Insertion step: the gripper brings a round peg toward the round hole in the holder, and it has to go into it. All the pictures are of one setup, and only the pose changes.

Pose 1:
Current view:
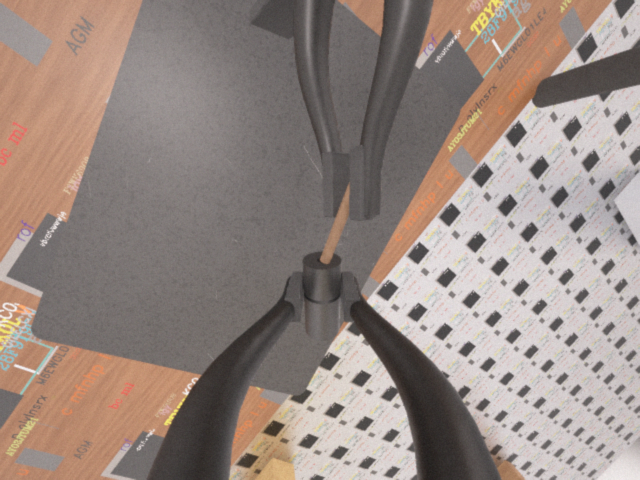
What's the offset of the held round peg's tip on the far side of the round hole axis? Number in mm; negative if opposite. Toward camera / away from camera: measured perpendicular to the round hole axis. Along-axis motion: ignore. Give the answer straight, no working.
-2.6

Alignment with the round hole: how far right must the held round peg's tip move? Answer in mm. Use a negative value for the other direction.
-1.3

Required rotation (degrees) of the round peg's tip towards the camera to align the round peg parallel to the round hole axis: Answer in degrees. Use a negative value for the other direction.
4
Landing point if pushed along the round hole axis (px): (324, 262)

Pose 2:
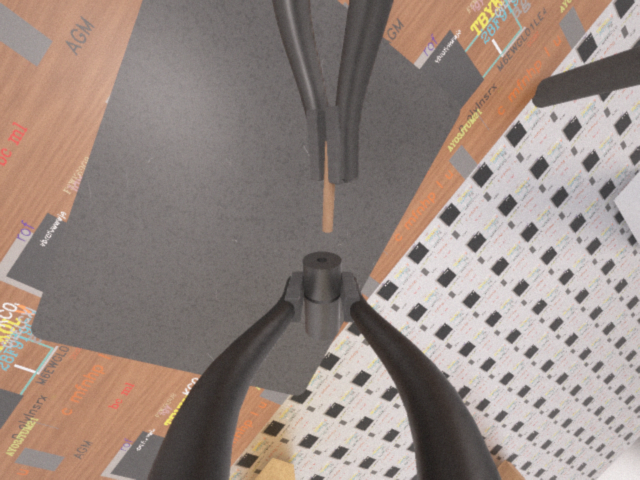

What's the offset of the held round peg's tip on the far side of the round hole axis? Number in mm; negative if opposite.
2.1

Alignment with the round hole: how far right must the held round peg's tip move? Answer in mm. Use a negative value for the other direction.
-2.5

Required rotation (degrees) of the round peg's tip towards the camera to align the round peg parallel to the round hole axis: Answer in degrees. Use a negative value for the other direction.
2
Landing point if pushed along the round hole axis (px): (327, 257)

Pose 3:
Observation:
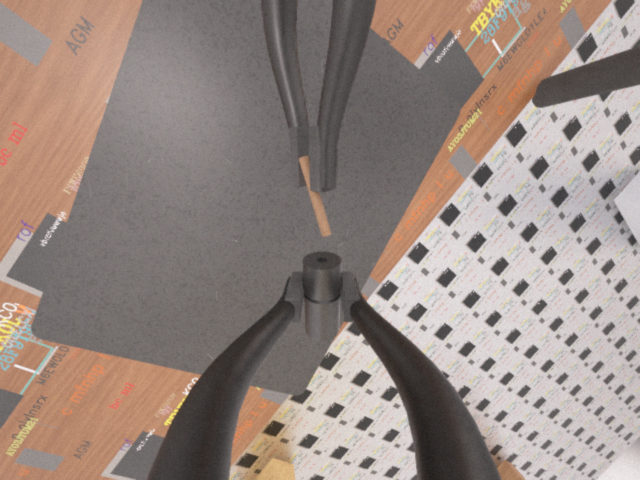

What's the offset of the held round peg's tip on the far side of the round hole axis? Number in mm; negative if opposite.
7.7

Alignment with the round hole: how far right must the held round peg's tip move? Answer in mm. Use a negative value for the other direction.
-2.3

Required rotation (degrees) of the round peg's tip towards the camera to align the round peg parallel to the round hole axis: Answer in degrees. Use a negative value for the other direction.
-13
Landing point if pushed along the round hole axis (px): (326, 252)

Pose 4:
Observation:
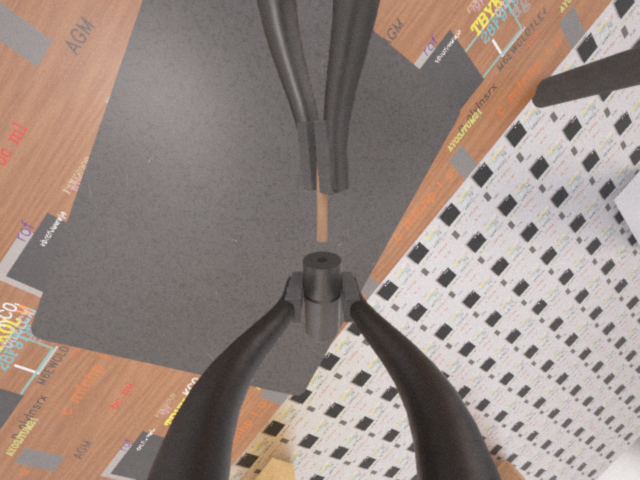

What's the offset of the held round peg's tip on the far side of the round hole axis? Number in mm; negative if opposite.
0.1

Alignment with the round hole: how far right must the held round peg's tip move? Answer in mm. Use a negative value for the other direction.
-0.1

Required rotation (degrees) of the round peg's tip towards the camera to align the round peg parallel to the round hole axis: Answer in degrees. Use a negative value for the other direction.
-2
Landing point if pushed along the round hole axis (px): (322, 259)
